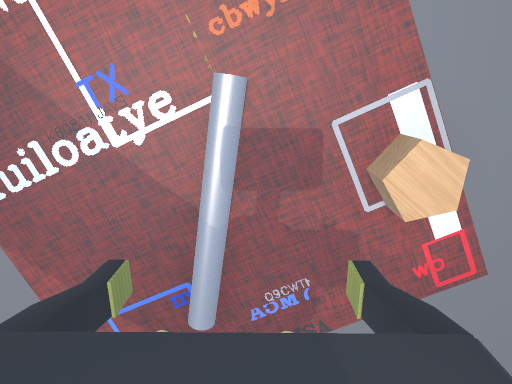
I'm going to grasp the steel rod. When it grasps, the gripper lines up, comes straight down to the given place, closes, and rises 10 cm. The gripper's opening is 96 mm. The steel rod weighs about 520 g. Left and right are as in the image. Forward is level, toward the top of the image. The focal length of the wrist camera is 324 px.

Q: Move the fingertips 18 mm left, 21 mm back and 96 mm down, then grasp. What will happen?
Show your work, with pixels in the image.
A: Open fingertips: [159, 232] and [287, 232]
Their height above the table: 5 mm
Way in: clear.
The fingers overlap it by 16 mm from their tips.
Width at the pads: 22 mm
Once gripped, the pads press on it about 5° from head-on.
Weight: about 520 g
Center of mass: [214, 212], 18 mm horizontally from the middle of where it's gripped
The pads can hold that.
Answer: It's held firmly, and lifts cleanly.

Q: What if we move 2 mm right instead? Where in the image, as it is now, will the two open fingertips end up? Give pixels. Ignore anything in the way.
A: [135, 275] and [351, 276]

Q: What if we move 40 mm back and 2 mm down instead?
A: [141, 346] and [339, 347]

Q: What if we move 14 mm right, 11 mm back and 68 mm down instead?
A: [193, 235] and [340, 236]
